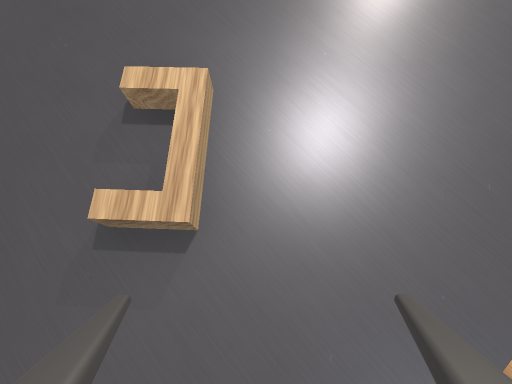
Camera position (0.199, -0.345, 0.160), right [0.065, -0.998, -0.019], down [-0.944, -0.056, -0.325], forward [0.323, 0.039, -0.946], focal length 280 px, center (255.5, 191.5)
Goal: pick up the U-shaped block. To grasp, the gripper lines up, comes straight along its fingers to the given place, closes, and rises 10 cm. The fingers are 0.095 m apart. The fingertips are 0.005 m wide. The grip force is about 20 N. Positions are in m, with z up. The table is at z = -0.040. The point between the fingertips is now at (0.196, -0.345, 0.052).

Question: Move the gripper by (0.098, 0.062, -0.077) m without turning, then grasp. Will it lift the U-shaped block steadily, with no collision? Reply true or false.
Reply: true

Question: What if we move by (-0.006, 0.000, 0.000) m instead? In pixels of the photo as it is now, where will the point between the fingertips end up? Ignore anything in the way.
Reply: (260, 317)

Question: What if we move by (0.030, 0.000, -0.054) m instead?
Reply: (264, 239)
